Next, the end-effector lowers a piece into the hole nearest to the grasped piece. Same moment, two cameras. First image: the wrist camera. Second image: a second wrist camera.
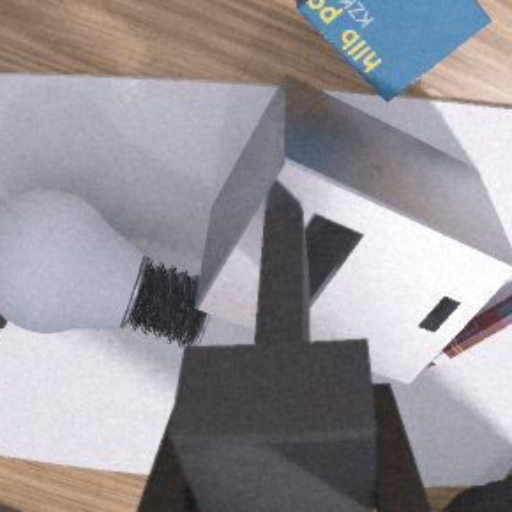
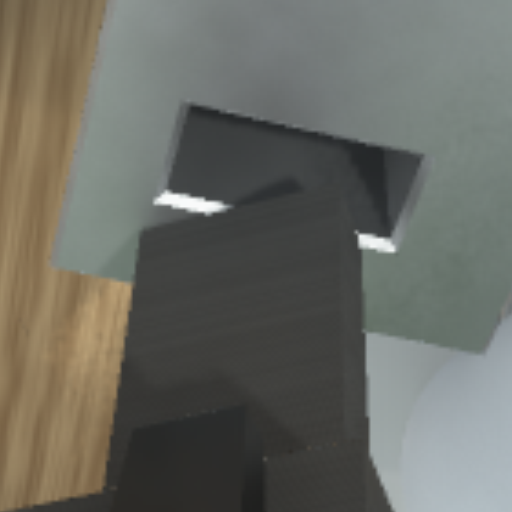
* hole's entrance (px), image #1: (312, 263)
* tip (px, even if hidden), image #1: (288, 245)
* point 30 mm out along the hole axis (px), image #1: (315, 349)
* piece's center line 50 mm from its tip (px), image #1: (283, 402)
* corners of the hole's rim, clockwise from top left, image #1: (315, 217), (359, 235), (308, 305), (267, 289)
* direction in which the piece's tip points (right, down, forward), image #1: [0.01, -0.57, 0.82]
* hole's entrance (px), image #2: (293, 179)
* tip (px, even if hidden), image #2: (251, 232)
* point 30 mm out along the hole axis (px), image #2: (291, 370)
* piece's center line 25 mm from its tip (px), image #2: (243, 392)
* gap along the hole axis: 0.3 mm
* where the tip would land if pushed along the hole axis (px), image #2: (251, 230)
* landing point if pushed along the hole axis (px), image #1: (288, 244)

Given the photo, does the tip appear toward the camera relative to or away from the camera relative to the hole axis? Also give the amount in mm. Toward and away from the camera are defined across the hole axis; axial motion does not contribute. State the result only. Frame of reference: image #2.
away, 7.4 mm

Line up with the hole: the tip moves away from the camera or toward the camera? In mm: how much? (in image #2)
toward, 7.4 mm

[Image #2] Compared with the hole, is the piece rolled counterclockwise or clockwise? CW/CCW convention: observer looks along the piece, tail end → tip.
counterclockwise

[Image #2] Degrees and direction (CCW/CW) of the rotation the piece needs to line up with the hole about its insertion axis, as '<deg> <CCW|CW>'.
32 CW

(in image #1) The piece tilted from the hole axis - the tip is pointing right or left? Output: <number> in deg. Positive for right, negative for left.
1

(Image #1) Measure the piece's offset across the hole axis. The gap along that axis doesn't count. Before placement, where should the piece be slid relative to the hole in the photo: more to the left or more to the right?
It should be slid more to the right.
